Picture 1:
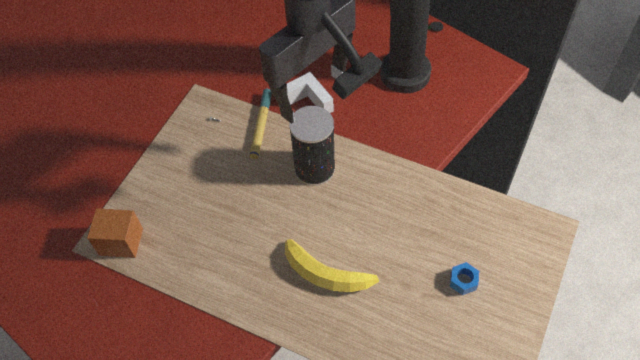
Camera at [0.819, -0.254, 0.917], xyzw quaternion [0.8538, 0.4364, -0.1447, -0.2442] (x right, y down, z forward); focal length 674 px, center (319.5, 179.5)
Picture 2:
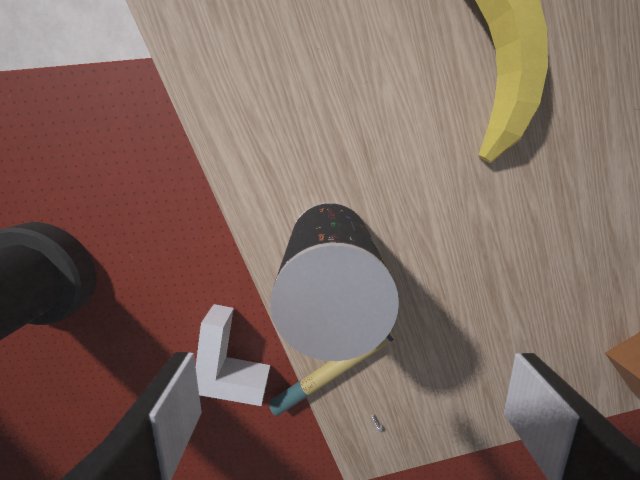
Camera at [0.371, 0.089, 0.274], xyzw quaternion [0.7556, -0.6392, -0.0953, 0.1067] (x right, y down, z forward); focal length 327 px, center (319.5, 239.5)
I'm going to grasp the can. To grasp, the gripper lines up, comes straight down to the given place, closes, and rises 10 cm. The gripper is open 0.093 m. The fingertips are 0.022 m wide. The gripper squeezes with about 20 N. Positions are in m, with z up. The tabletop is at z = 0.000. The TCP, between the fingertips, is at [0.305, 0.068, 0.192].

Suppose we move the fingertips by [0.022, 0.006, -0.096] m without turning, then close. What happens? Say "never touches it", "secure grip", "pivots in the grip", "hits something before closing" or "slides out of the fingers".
slides out of the fingers

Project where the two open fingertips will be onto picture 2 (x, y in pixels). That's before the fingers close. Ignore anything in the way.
[253, 229] and [418, 229]

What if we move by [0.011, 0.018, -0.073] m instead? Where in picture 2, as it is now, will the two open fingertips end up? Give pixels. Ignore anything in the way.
[215, 257] and [401, 257]

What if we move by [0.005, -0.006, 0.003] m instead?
[217, 379] and [540, 380]
